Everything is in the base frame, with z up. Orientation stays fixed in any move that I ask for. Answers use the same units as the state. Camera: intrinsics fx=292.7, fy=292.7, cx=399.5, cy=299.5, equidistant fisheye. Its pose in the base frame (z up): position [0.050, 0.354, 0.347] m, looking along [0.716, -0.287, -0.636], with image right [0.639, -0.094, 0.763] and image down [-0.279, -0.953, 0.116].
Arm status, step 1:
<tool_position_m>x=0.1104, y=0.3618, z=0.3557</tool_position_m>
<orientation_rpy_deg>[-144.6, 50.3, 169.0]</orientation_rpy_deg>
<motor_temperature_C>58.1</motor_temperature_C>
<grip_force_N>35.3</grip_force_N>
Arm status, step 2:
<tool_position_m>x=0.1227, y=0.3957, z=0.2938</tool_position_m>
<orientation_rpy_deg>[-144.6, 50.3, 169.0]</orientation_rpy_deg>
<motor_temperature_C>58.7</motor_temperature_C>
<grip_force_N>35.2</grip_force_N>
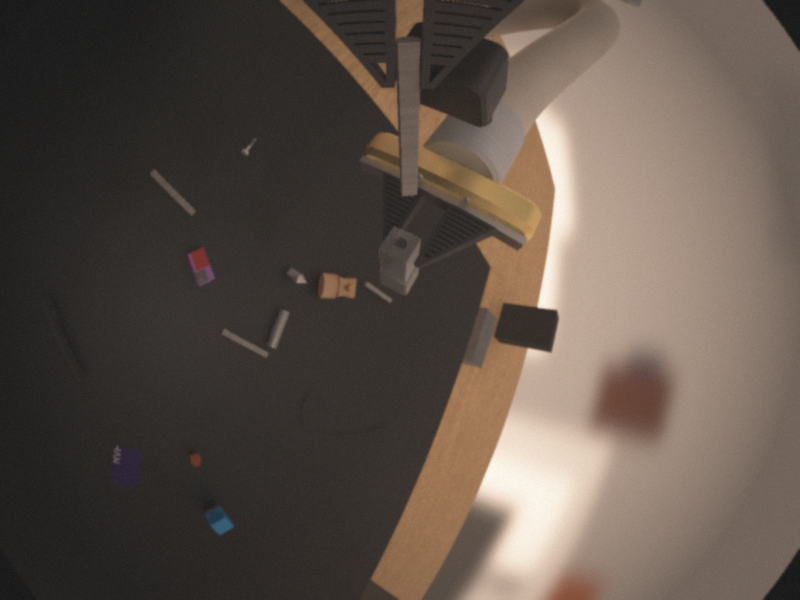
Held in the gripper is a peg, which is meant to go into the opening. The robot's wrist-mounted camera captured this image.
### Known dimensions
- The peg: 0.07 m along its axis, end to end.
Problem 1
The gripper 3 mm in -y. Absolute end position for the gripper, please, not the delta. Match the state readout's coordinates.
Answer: x=0.1227, y=0.3927, z=0.2938

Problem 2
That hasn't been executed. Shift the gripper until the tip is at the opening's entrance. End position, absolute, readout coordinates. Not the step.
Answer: x=0.1398, y=0.3698, z=0.2710

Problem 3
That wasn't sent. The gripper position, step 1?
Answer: x=0.1104, y=0.3618, z=0.3557
